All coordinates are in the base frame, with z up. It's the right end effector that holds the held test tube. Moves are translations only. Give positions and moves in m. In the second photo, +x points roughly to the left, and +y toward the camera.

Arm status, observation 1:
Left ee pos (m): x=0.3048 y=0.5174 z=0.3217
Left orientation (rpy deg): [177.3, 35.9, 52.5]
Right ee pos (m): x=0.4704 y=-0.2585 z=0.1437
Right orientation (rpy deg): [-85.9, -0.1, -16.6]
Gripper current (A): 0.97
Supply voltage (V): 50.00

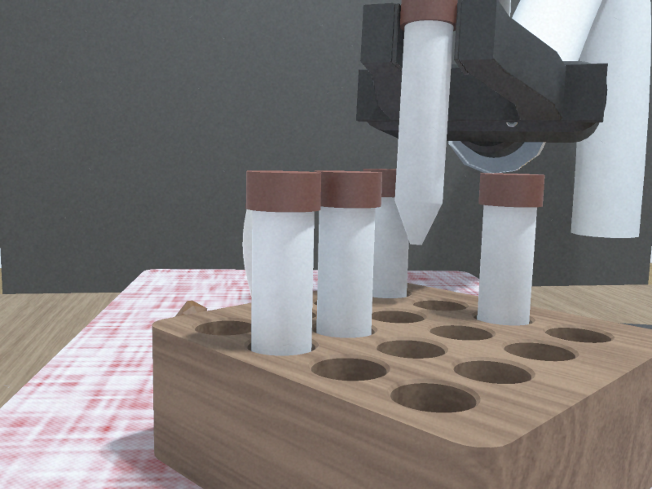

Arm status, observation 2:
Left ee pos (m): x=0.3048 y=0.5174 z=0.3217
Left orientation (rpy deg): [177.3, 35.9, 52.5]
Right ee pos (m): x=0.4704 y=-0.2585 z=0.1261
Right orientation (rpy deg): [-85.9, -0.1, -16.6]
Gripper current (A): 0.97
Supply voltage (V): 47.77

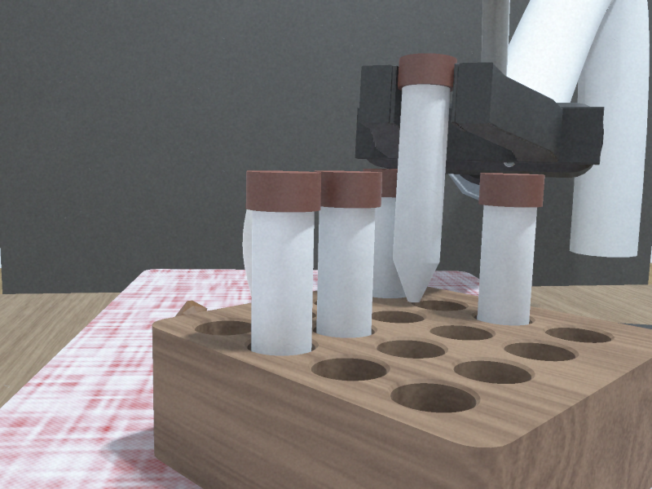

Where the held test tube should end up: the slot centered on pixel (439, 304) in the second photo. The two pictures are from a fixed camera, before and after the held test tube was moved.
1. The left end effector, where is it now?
x=0.3048 y=0.5174 z=0.3217
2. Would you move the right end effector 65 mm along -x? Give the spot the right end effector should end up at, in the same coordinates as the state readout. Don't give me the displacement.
x=0.4054 y=-0.2585 z=0.1261
